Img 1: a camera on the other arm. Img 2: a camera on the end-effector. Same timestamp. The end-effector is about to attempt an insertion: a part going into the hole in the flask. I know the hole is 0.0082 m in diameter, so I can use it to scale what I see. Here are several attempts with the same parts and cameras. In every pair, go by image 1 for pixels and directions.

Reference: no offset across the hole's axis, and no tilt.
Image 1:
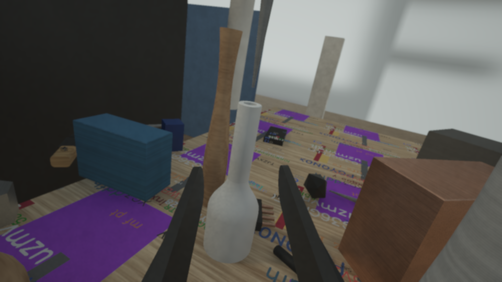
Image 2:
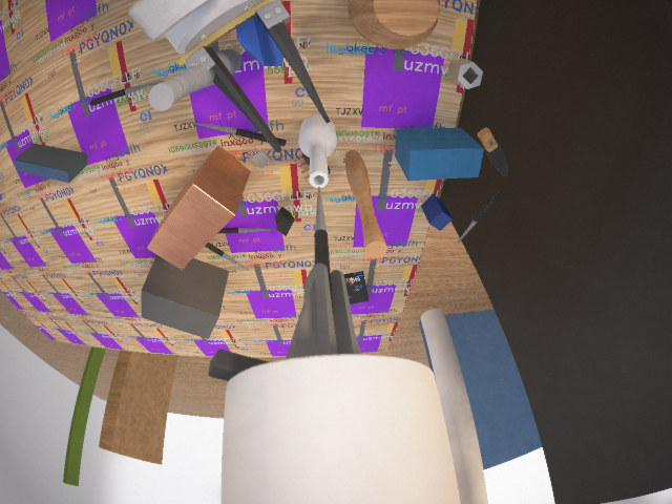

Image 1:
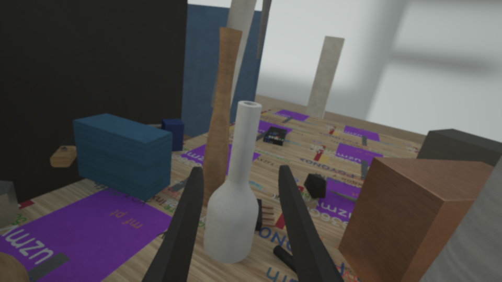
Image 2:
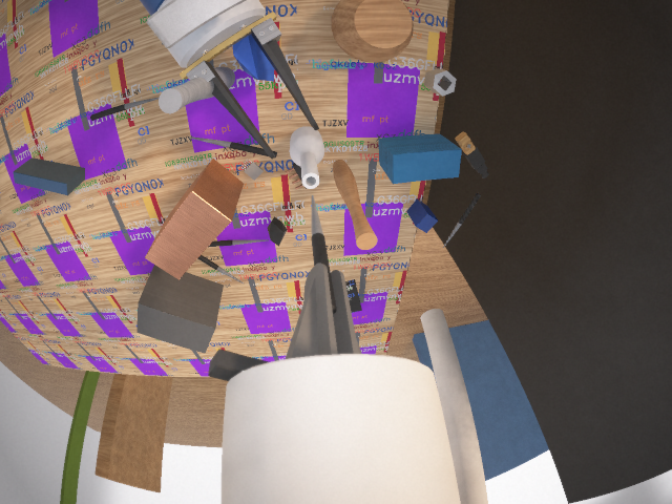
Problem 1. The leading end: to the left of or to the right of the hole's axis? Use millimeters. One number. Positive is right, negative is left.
0
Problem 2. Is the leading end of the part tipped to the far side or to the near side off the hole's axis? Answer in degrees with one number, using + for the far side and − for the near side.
0
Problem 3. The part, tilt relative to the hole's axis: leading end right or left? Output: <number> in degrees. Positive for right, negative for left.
0
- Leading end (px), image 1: (257, 58)
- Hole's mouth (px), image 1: (250, 103)

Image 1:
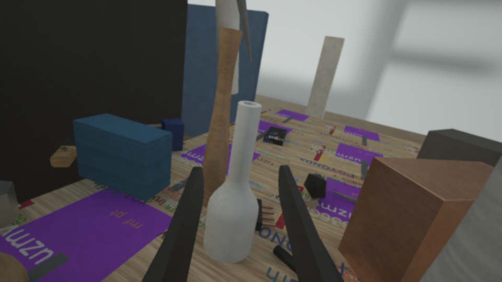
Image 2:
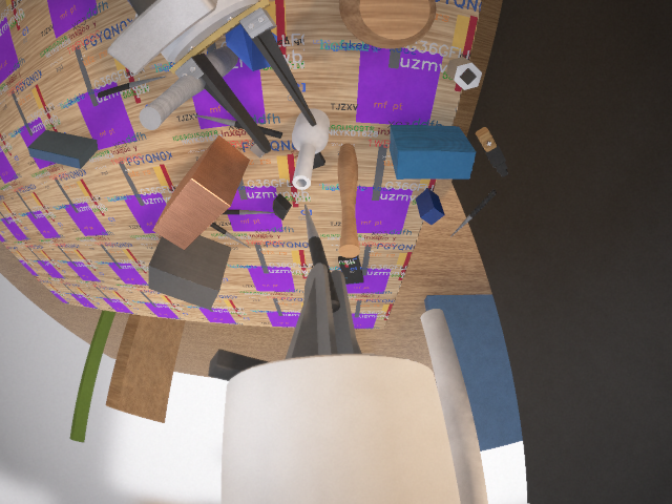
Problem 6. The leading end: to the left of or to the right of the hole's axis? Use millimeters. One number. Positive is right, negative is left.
-4
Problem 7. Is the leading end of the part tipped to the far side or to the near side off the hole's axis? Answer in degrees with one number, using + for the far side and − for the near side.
10
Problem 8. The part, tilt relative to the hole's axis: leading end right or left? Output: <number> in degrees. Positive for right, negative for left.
18
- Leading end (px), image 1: (250, 61)
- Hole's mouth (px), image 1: (250, 103)

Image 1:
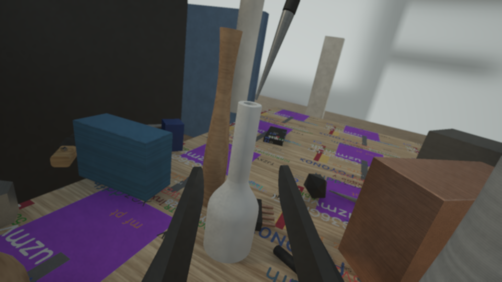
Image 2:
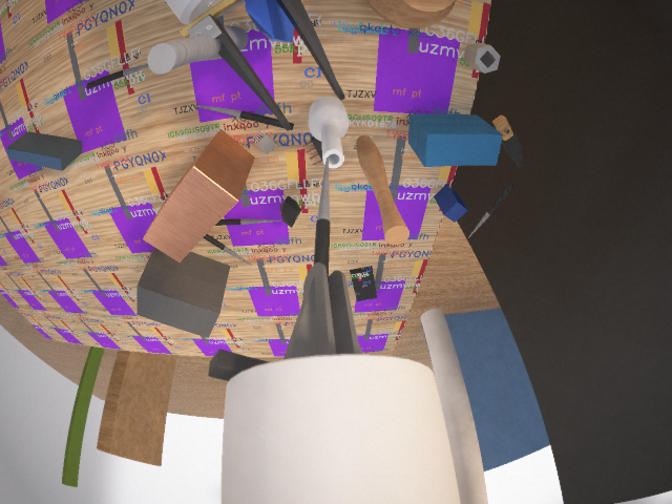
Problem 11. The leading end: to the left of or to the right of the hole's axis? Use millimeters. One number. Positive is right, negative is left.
3
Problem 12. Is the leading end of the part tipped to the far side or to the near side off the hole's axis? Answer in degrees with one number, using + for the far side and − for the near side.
-14
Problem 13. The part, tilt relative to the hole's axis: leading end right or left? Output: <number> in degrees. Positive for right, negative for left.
-11
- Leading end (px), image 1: (255, 99)
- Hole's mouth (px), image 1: (250, 103)
